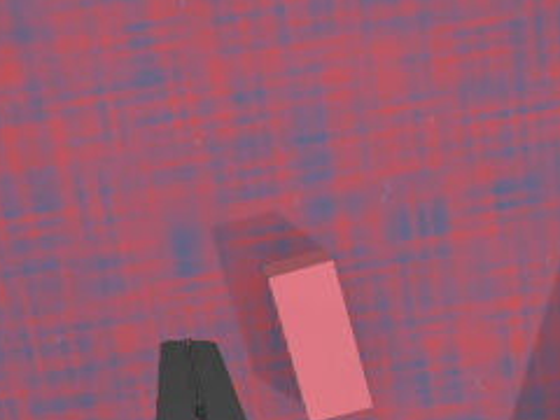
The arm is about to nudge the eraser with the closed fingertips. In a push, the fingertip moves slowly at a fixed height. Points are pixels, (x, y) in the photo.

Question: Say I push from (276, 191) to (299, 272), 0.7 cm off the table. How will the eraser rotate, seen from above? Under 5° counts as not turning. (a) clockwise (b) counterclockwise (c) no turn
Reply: c
